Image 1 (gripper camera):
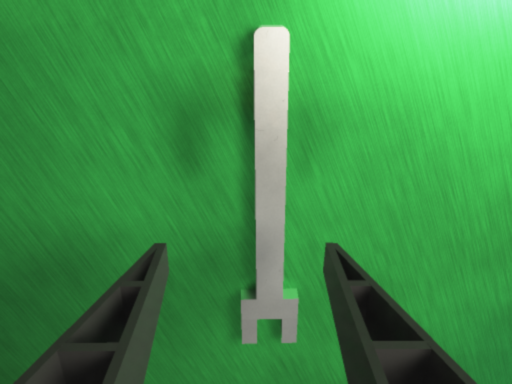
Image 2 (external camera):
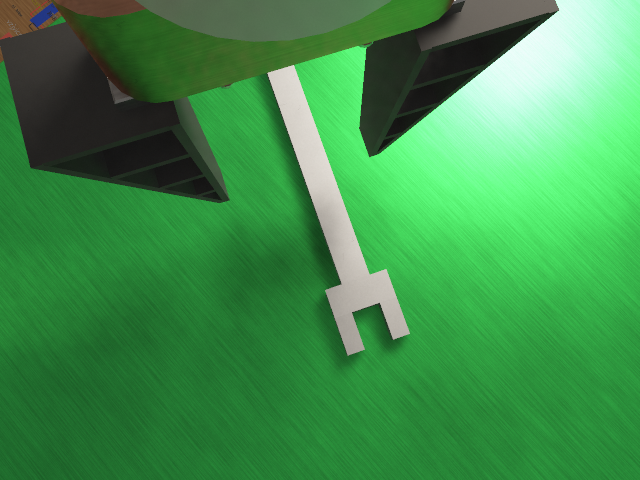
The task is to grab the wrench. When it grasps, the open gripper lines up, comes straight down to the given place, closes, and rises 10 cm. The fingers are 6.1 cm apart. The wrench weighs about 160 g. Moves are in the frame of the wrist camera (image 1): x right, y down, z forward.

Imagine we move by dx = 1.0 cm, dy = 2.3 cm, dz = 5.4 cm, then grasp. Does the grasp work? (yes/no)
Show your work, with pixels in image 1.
Open fingertips: (209, 285) and (327, 284)
Their height above the table: 0.4 cm
Way in: clear.
The fingers overlap it by 0.4 cm from their tips.
Width at the pads: 2.9 cm
Once gripped, the pads press on it head-on.
Weight: about 160 g
Center of mass: (269, 224), 3.9 cm horizontally from the middle of where it's gripped
The pads can hold that.
Answer: yes
